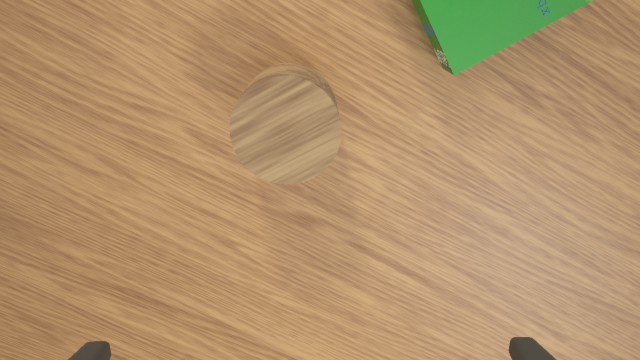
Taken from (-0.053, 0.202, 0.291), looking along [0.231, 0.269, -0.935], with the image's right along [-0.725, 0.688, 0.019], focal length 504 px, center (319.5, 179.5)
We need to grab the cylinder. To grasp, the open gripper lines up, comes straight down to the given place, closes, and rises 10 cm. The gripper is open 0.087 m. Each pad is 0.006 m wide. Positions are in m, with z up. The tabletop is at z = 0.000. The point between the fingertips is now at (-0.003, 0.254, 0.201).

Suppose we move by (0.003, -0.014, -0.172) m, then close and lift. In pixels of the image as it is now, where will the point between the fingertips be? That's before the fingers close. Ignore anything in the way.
(288, 119)

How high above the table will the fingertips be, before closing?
0.029 m

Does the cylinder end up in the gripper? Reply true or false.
true
